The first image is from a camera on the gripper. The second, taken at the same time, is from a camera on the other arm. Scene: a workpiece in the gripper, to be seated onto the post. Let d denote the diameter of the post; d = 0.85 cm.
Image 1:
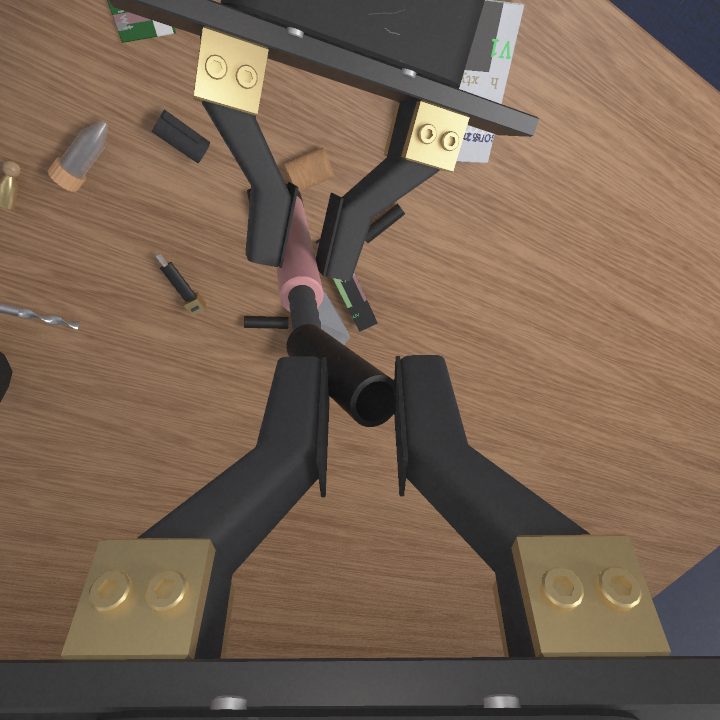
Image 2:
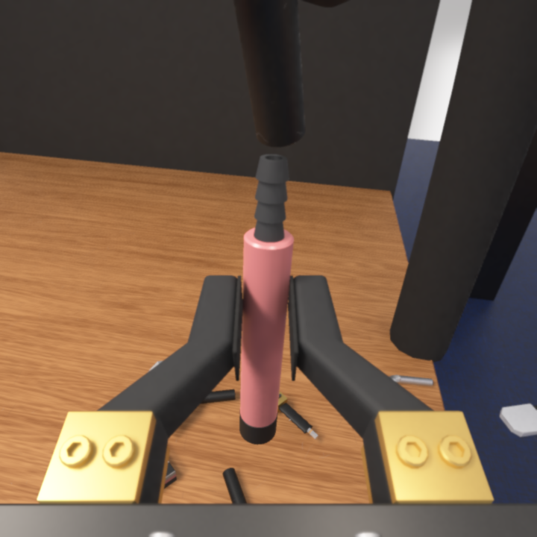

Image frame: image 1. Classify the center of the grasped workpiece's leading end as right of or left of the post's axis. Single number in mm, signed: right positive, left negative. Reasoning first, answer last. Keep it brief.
Leading end at [306, 344], post at [308, 335]
Gap along the axis ≈ 6.0 mm
Pushed straight on, it lands at [304, 331]
Its miss has a component of 3.2 px left
Scale that way ≈ 3.57 px/mm
Offset = 3.2 / 3.57 = 0.9 mm
=> -0.9
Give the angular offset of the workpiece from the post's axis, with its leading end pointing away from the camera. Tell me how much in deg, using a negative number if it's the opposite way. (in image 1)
15
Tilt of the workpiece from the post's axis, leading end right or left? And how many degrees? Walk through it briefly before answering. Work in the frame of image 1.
Leading end at [306, 344]
30 mm back along its center line: [352, 382]
If it were straight, that would be at [318, 420]
The difference has a component of 39.5 px right
At about 4.43 px/mm, that's 39.5 / 4.43 = 8.9 mm
Its rear end leans asin(8.9 / 30) = 17° that way, so its leading end points left
=> Left, 17 degrees
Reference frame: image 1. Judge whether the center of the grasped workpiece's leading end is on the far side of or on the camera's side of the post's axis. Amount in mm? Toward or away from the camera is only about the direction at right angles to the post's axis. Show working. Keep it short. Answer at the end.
Image 1: leading end at [306, 344], post at [308, 335]
Image 2: leading end at [280, 133], post at [273, 157]
Let g be the gap along the axis, d the offset away from image 1's camera, and s the offset to the right in image 1
s ≈ -0.9 mm
In image 1 it looks 2.4 mm out along the axis: 0.57 g + 0.82 d = 2.4
In image 2 it looks 5.6 mm out along the axis: 0.97 g + 0.24 d - 0.11 s = 5.6
Solving: g = 6.0 mm, d = -1.2 mm
=> Camera's side, 1.2 mm
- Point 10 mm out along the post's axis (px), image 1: [311, 356]
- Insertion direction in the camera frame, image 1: [-0.16, -0.62, 0.77]
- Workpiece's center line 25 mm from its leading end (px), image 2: [267, 13]
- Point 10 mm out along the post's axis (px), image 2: [276, 114]
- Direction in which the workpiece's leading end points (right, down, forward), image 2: [0.13, 0.60, 0.79]
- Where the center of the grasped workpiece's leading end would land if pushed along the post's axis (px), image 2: [279, 159]
